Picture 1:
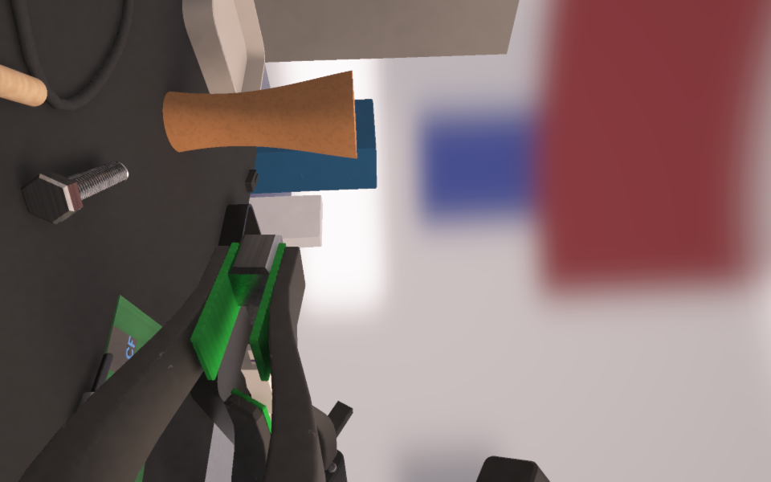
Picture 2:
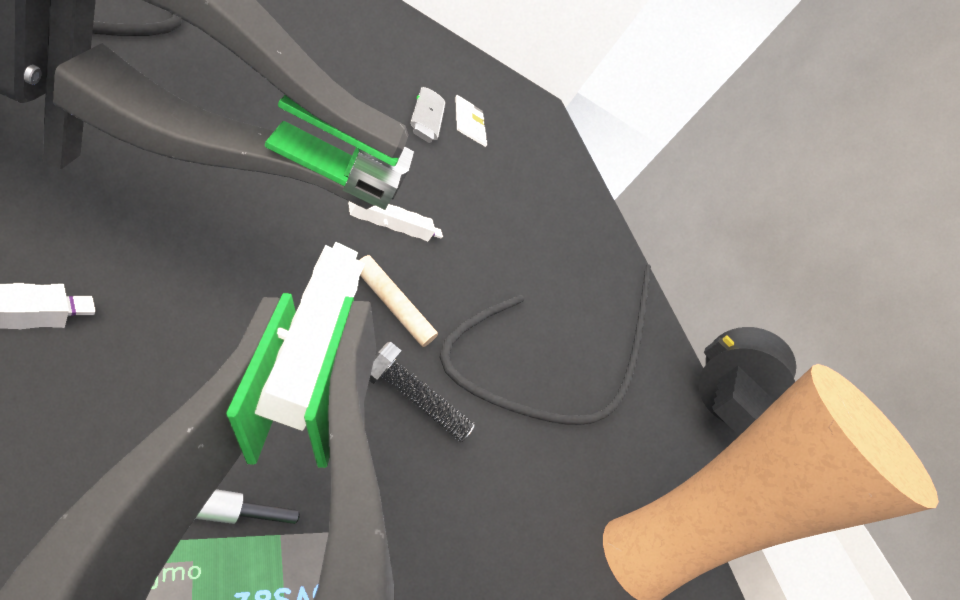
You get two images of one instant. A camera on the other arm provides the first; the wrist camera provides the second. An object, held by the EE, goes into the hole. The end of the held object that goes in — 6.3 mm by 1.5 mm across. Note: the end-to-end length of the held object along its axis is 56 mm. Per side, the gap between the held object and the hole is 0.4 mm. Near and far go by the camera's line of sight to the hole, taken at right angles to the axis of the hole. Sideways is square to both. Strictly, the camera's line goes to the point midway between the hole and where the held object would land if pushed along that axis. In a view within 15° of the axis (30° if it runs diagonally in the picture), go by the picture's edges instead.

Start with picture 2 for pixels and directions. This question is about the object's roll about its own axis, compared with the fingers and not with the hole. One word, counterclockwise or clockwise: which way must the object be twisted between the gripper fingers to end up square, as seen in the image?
counterclockwise
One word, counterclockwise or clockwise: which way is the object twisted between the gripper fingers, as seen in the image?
clockwise
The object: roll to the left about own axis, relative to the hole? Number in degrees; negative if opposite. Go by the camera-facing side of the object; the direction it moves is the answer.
-1
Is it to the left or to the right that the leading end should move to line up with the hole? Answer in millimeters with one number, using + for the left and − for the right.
-0.5
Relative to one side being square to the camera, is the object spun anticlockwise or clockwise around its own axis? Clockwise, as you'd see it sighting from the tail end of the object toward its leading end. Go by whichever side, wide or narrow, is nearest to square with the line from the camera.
Clockwise
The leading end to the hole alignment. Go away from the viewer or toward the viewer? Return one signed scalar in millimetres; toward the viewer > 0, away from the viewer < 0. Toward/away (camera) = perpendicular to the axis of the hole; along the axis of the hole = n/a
9.1
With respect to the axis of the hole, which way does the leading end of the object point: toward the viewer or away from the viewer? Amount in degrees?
0°
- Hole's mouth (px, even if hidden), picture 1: (269, 308)
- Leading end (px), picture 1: (251, 343)
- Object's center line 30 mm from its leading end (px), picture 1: (267, 391)
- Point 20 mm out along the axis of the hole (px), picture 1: (279, 347)
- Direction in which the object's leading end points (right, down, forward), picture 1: [-0.01, -0.75, -0.66]
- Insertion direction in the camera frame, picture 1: [-0.01, -0.75, -0.66]
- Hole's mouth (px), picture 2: (369, 189)
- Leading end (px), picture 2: (345, 249)
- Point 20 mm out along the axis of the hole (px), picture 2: (355, 227)
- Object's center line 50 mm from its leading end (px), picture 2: (293, 389)
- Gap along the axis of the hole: 18.1 mm
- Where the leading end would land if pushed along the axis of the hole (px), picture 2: (358, 214)
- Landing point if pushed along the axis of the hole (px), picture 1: (240, 307)
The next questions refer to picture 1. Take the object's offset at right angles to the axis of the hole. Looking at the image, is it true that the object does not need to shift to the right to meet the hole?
No
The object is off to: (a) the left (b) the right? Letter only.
a
